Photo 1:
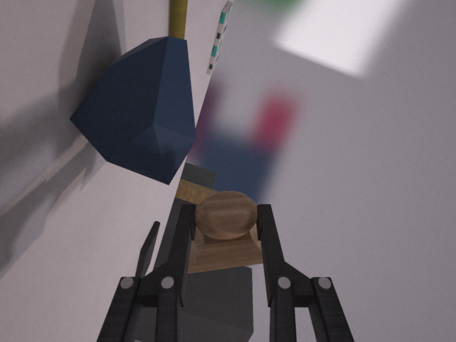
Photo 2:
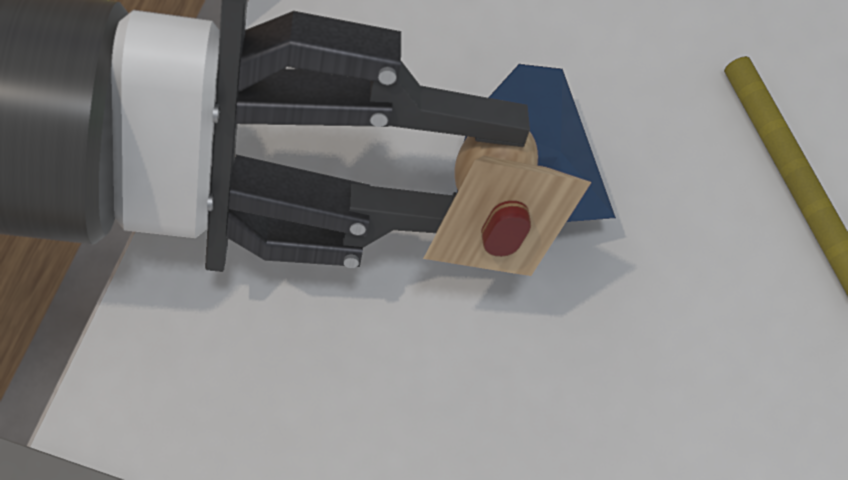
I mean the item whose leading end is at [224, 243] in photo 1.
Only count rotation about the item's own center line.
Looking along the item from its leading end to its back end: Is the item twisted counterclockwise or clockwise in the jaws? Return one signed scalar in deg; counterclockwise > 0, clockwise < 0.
-9
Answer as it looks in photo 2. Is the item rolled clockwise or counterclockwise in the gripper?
Clockwise
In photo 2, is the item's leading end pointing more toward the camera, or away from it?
Toward
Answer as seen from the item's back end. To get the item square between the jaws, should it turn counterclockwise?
No
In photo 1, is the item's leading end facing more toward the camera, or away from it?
Away
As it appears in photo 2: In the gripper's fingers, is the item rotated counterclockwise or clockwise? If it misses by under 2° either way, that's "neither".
Clockwise
